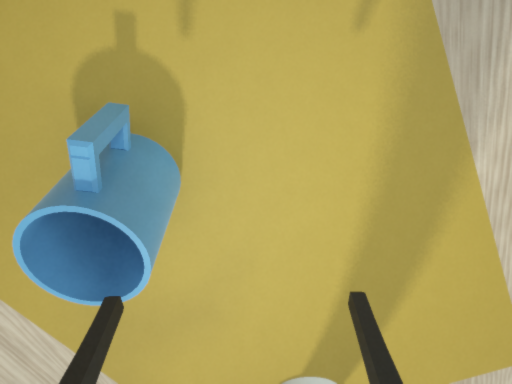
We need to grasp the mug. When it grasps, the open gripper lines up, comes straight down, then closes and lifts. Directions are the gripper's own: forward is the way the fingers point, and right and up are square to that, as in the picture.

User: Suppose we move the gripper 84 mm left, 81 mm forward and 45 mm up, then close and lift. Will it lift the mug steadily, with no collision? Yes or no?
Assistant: Yes

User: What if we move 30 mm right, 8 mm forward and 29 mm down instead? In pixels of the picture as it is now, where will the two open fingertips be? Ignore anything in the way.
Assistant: (205, 328) and (401, 325)

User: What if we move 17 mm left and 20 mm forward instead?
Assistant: (97, 266) and (299, 262)
